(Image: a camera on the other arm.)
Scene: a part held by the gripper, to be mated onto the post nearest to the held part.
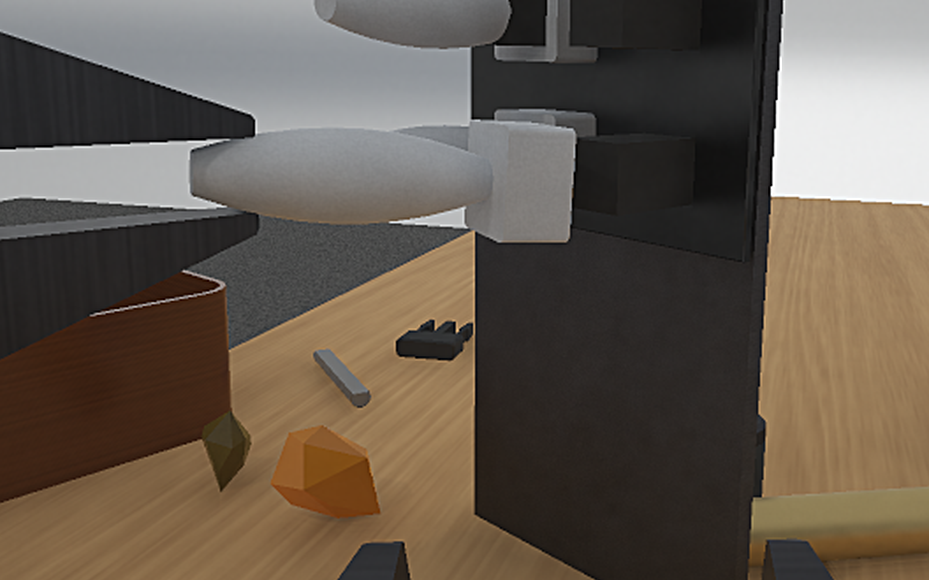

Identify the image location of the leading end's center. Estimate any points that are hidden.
(550, 180)
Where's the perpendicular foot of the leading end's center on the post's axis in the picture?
(550, 180)
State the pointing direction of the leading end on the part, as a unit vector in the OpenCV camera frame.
[0.89, -0.01, 0.46]
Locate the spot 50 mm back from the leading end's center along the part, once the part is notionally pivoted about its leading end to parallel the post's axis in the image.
(372, 198)
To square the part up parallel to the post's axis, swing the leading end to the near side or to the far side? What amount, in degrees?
far side, 19 deg
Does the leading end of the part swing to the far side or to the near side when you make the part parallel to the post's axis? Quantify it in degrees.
far side, 19 deg
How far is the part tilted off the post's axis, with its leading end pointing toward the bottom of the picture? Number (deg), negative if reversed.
7
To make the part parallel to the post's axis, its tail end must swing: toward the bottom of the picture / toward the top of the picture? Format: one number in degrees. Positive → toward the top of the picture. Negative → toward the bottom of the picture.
-7
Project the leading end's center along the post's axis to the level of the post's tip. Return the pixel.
(591, 176)
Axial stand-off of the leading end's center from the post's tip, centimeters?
1.45 cm
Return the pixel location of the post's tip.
(591, 176)
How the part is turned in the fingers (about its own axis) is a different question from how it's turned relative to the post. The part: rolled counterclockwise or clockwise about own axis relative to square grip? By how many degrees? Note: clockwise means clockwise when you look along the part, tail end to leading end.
counterclockwise, 1 deg
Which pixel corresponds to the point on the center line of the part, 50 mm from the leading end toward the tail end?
(341, 175)
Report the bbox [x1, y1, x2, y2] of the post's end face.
[565, 137, 618, 215]
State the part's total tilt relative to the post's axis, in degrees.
20 deg
